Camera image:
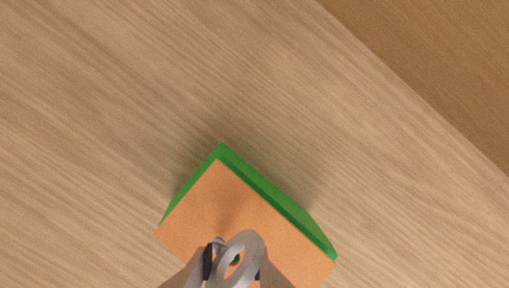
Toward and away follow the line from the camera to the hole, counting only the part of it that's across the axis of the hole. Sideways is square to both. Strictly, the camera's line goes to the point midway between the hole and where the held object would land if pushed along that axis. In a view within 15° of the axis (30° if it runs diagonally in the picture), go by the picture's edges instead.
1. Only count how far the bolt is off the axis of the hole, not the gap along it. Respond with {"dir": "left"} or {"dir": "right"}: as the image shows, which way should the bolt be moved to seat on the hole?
{"dir": "right"}
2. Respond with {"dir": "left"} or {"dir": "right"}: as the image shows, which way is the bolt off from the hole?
{"dir": "left"}
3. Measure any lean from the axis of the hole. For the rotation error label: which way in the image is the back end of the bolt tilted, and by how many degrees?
Right, 23°
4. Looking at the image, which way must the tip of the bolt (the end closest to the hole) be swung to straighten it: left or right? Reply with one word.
right
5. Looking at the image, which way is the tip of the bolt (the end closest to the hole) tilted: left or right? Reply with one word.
left
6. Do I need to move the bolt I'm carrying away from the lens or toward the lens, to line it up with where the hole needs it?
I need to move it away from the lens.
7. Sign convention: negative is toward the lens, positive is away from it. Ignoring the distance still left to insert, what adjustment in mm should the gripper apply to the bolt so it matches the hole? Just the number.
4.5
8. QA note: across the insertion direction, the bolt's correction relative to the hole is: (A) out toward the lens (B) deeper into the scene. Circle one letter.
B
